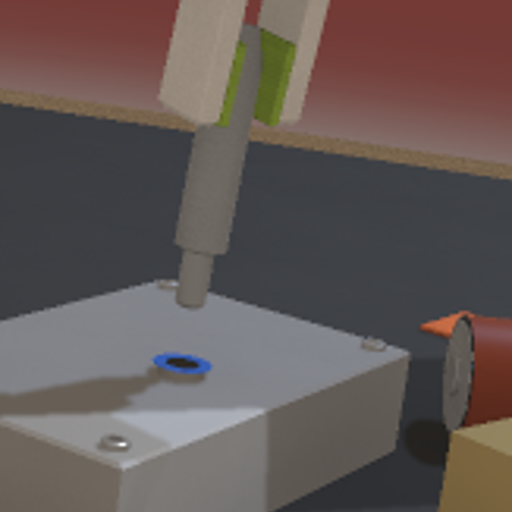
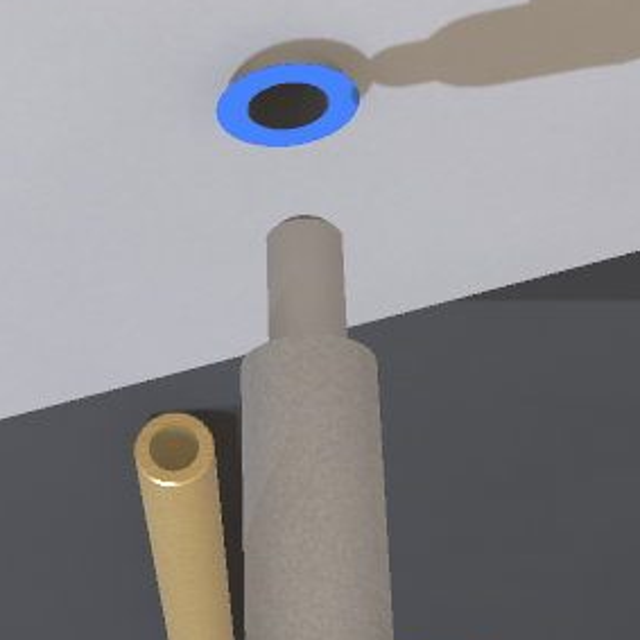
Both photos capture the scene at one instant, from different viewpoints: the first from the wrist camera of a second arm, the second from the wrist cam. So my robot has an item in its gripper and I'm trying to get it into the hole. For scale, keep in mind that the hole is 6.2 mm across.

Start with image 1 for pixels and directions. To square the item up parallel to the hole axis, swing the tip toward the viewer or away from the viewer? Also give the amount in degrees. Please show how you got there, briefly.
If it were straight, the item would be seen about 75° from end-on
It's seen about 78° from end-on
Its back end leans 78 - 75 = 3° away from the viewer, so its tip points toward the viewer
Final answer: away, 3°
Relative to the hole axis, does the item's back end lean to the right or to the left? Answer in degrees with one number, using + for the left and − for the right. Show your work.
Tip at (188,306)
50 mm back along its center line: (241,30)
If it were straight, that would be at (224,28)
The difference has a component of 17.6 px to the right
At about 5.8 px/mm, that's 17.6 / 5.8 = 3.0 mm
Its back end leans asin(3.0 / 50) = 3° that way, so its tip points to the left
Final answer: -3
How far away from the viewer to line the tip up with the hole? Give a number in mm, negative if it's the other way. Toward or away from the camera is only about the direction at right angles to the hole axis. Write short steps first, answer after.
Image 1: tip at (188,306), hole at (182,363)
Image 2: tip at (303,228), hole at (288,106)
Let g be the gap along the axis, d the offset away from image 1's camera, and s the offset to the right in image 1
s ≈ -0.2 mm
In image 1 it looks 10.3 mm out along the axis: 0.95 g + 0.3 d = 10.3
In image 2 it looks 0.0 mm across the axis (right is positive): -0.68 d - 0.73 s = 0.0
Solving: g = 10.8 mm, d = 0.2 mm
Final answer: -0.2
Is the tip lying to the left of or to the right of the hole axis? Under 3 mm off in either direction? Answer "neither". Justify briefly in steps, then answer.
Tip at (188,306), hole at (182,363)
Gap along the axis ≈ 10.7 mm
Pushed straight in, it lands at (181,363)
Its miss has a component of 0.9 px to the left
Scale that way ≈ 5.54 px/mm
Offset = 0.9 / 5.54 = 0.2 mm
Final answer: neither
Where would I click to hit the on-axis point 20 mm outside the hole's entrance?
(196,256)
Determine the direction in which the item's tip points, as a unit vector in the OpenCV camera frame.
[-0.17, 0.97, 0.19]
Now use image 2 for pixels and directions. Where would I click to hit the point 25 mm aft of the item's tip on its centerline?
(316,560)
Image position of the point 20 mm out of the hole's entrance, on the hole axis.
(319,341)
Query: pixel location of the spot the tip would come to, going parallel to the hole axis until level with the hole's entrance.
(288,108)
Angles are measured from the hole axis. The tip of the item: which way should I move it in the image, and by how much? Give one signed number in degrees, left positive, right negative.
5°
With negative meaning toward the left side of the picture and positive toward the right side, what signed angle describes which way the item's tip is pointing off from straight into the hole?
+5°
